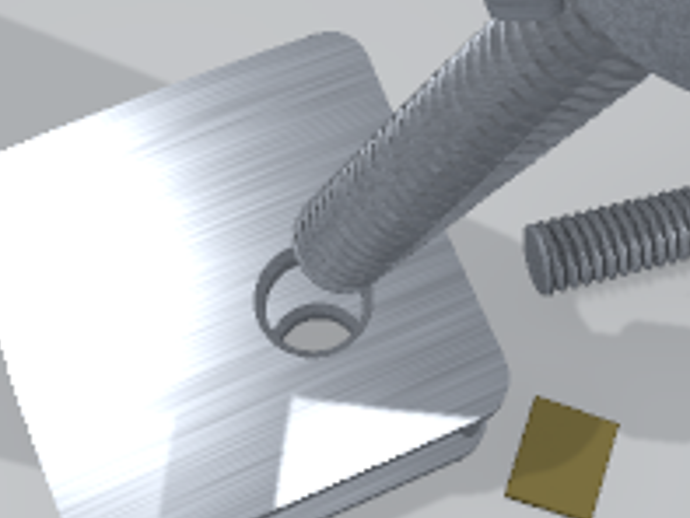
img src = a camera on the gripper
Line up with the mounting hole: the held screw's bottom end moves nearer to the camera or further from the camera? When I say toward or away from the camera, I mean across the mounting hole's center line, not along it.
Nearer

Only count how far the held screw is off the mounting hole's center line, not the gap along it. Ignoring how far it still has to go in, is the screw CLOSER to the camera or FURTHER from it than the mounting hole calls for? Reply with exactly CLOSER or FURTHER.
FURTHER

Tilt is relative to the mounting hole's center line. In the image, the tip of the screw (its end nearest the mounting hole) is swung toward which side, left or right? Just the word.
left

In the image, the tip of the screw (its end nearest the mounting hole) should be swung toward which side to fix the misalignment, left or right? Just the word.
right
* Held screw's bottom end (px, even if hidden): [338, 245]
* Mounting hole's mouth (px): [313, 299]
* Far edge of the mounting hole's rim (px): [311, 251]
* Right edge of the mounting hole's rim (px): [363, 296]
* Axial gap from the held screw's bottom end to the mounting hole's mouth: 17.9 mm
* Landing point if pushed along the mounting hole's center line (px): [338, 277]
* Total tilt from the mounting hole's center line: 22°
